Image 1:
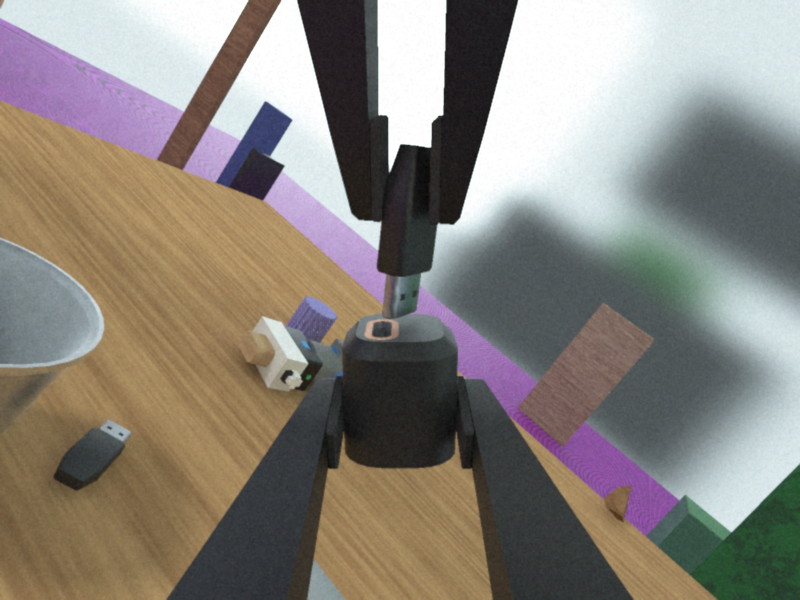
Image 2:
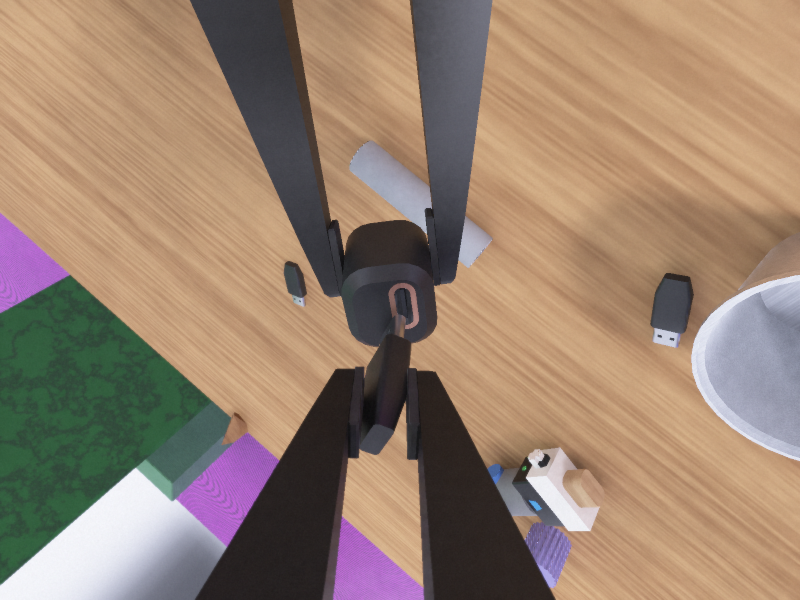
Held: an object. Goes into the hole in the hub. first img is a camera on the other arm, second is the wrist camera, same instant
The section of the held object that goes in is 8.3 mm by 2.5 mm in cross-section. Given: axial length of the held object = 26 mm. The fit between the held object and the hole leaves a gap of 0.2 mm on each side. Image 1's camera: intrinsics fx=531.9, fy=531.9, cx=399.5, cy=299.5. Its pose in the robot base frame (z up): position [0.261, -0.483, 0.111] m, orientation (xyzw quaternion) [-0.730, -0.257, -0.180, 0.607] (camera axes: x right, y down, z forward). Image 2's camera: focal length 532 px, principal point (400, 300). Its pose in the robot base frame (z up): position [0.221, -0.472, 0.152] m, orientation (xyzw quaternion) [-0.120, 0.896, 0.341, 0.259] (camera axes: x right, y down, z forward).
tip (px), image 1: (399, 313)
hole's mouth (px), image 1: (382, 329)
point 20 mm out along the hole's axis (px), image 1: (381, 195)
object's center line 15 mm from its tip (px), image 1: (410, 219)
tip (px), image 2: (392, 329)
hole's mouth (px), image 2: (404, 306)
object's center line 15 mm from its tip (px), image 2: (384, 387)
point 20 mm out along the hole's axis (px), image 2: (408, 384)
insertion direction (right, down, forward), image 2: [-0.03, -0.59, 0.80]
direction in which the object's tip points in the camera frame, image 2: [0.09, -0.59, 0.80]
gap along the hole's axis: 1.3 mm
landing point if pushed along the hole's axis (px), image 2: (392, 325)
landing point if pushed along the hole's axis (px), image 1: (399, 322)
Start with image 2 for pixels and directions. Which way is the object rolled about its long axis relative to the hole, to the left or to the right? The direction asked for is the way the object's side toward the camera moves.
right
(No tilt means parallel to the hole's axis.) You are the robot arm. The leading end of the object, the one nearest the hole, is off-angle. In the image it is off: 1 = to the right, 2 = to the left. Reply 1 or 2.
1
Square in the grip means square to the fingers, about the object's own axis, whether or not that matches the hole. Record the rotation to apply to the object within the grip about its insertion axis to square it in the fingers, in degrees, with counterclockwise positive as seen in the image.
+23°
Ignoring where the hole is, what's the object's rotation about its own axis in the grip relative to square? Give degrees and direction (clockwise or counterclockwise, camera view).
23° clockwise
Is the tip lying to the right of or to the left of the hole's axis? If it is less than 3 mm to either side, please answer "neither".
neither
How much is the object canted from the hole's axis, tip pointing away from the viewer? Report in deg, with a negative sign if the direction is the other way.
0
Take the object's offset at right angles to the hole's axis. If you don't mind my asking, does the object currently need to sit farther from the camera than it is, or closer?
closer
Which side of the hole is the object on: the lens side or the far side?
the far side
